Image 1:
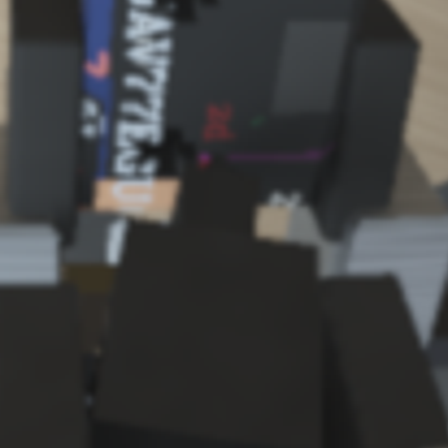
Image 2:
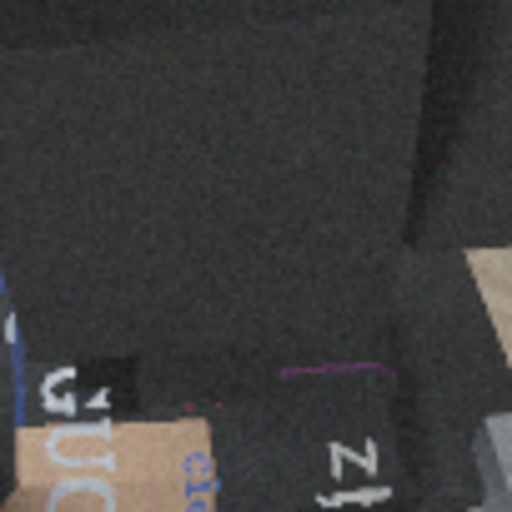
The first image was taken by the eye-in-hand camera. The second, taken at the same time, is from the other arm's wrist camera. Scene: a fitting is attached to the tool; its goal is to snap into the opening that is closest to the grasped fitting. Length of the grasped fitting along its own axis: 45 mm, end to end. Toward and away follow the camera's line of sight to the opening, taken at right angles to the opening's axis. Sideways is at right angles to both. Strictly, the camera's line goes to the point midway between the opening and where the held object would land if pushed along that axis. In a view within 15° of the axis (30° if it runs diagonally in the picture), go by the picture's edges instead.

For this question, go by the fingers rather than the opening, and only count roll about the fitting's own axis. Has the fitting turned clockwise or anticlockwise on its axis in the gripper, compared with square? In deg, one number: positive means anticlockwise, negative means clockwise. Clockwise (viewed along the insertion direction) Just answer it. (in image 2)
-3.3

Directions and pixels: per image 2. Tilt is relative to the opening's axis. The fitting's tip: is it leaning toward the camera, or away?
away

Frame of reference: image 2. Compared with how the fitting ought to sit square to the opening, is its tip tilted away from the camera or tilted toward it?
Away from the camera
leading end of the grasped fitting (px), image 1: [214, 174]
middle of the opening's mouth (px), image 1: [169, 151]
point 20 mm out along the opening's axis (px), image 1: [192, 272]
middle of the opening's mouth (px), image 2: [127, 370]
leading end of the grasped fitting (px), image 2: [205, 364]
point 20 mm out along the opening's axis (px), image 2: [166, 205]
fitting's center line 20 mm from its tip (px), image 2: [195, 201]
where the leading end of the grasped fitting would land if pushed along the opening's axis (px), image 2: [199, 382]
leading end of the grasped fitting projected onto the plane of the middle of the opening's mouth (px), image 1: [210, 160]
